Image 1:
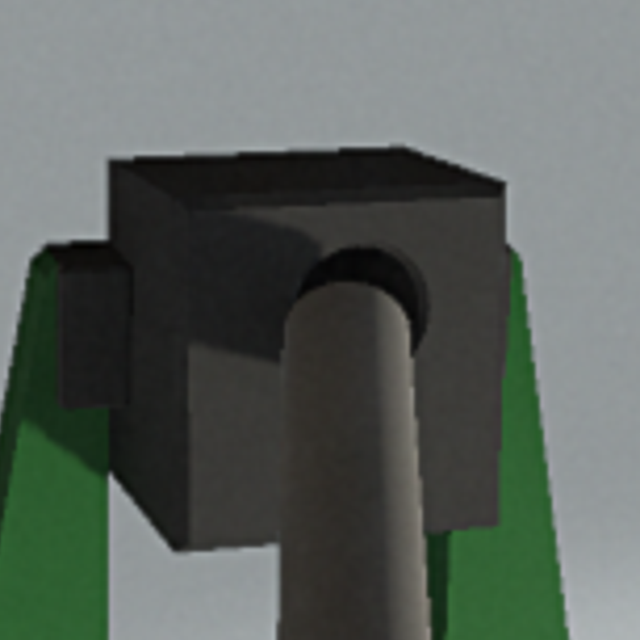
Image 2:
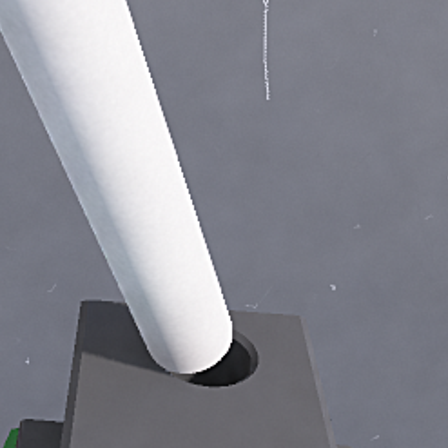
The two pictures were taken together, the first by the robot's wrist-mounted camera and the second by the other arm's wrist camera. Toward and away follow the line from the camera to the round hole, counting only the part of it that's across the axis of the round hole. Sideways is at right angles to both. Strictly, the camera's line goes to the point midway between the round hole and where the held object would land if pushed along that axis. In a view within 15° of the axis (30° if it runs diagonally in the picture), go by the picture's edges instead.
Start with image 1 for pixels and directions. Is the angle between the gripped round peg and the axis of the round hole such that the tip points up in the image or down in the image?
up
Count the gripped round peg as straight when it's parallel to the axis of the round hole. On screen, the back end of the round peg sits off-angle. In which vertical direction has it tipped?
Down
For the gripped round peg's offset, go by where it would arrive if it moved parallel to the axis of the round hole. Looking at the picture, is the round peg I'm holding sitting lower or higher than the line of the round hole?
lower
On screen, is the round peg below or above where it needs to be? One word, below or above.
below
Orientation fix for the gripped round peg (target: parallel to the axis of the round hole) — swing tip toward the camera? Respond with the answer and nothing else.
yes
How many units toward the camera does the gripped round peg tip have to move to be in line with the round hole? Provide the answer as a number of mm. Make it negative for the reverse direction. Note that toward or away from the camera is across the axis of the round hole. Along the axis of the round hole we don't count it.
-1.6
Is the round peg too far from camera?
No
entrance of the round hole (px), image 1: [359, 311]
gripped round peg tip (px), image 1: [346, 335]
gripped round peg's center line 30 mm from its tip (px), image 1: [350, 533]
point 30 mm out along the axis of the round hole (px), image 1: [480, 383]
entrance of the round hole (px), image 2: [206, 352]
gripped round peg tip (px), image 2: [189, 334]
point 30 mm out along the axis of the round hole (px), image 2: [228, 161]
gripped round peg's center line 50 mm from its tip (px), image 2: [84, 68]
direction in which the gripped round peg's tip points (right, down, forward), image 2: [0.29, 0.67, 0.68]
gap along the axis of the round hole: 3.9 mm
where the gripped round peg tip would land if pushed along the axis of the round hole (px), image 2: [186, 357]
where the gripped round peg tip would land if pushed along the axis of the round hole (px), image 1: [333, 326]
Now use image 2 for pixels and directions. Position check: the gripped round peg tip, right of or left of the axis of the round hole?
left
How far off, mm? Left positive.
2.6 mm
